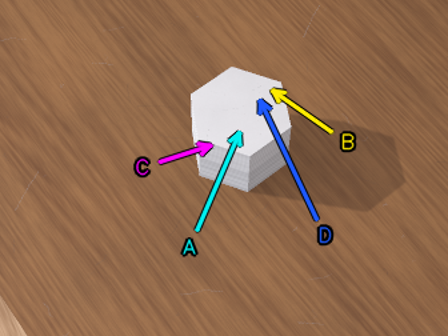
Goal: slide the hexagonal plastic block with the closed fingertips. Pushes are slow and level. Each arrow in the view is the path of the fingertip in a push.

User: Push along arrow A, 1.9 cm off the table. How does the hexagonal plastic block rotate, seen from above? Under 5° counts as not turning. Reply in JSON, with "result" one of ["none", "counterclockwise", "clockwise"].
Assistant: {"result": "none"}
